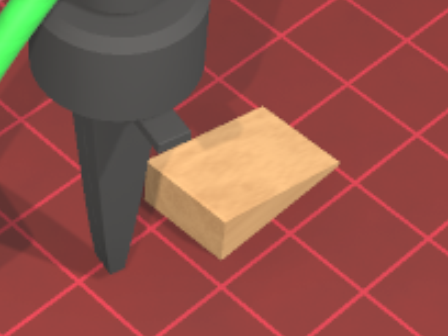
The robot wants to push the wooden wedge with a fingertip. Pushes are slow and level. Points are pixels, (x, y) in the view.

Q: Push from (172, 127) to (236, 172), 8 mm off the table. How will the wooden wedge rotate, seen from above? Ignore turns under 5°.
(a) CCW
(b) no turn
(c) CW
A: c
